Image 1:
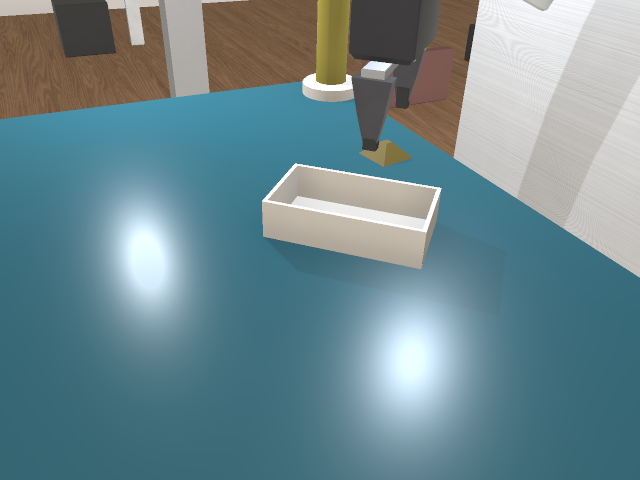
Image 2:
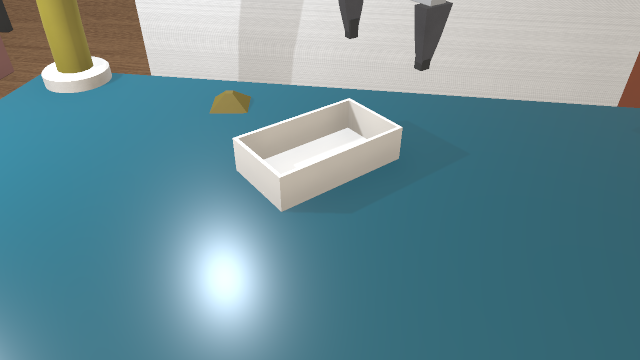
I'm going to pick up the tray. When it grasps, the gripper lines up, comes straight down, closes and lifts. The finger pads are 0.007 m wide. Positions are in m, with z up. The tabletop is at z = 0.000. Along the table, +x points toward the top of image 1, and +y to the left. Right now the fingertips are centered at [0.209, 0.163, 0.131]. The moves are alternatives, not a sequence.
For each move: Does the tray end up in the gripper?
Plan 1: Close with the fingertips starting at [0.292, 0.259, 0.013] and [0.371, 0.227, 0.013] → No.
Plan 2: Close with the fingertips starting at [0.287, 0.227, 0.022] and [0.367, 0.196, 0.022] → Yes.
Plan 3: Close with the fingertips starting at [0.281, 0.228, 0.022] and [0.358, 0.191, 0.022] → Yes.
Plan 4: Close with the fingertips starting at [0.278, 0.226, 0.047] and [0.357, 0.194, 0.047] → No.
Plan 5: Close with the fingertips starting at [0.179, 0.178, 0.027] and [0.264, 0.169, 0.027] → Yes.
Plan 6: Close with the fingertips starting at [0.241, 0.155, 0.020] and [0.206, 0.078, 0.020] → Yes.
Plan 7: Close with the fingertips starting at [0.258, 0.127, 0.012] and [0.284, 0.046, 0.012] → Yes.
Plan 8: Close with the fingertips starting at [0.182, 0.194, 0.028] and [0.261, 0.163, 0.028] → Yes.
